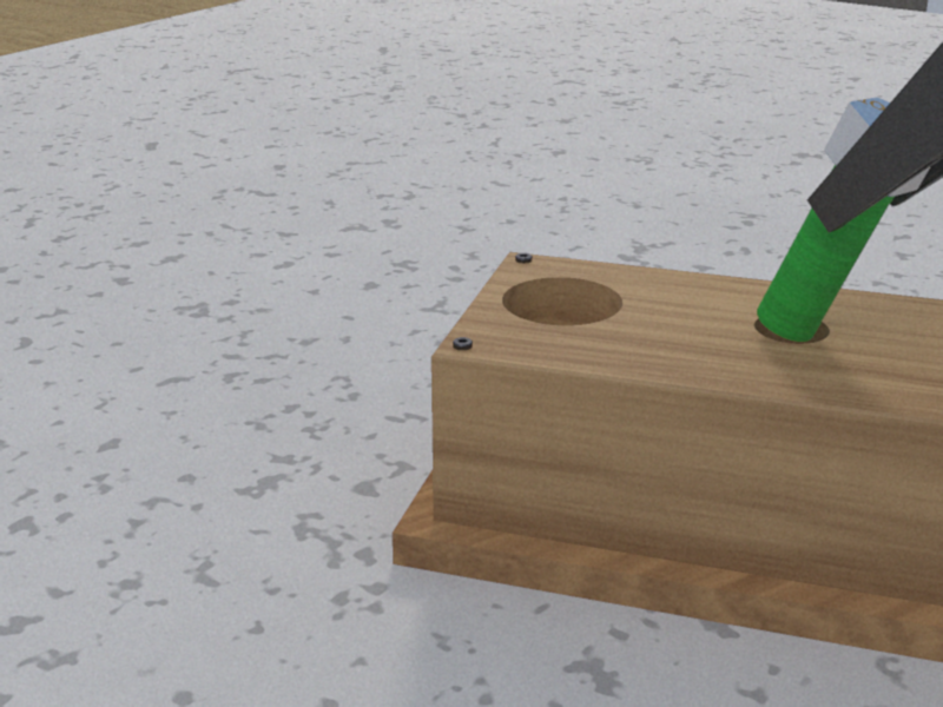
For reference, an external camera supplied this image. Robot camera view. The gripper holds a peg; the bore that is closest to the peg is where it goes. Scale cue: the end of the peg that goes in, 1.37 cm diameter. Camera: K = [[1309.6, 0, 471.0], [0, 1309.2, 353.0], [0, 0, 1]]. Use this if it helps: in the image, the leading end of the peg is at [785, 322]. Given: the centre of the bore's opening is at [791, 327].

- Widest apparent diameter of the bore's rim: 76 px
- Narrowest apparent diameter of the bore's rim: 30 px
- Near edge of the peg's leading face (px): [782, 337]
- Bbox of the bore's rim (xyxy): [753, 312, 829, 343]
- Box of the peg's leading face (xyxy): [756, 303, 813, 341]
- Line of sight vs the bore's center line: 66°
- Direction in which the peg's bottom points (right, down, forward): [-0.30, 0.77, 0.57]
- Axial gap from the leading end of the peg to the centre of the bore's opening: 2.5 mm
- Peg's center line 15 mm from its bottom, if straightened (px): [792, 259]
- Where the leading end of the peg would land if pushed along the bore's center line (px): [783, 332]

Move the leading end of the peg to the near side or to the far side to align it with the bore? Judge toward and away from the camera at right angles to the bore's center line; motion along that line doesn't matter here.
Far side

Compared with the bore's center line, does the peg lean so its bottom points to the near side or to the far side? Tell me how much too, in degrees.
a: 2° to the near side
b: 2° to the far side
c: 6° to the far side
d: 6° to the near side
c

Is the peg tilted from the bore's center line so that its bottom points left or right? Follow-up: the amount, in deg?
19° left

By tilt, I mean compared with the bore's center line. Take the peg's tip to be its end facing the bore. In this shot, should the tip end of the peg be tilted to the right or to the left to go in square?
It should be tilted to the right.
